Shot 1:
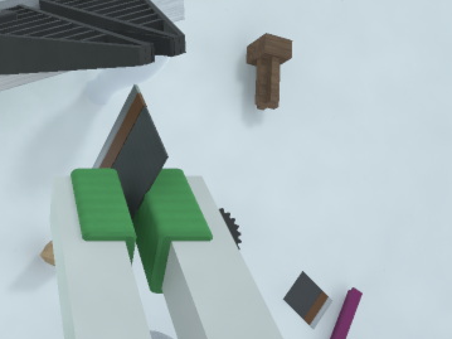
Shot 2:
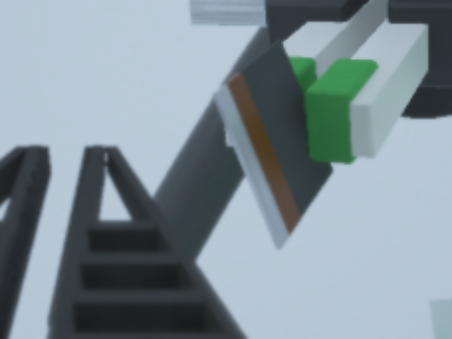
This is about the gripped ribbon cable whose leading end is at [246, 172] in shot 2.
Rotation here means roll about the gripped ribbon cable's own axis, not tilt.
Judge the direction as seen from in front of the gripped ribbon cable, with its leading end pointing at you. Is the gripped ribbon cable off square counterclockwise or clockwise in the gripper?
Counterclockwise
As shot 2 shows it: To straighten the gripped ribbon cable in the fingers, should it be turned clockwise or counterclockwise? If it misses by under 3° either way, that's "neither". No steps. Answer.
Clockwise
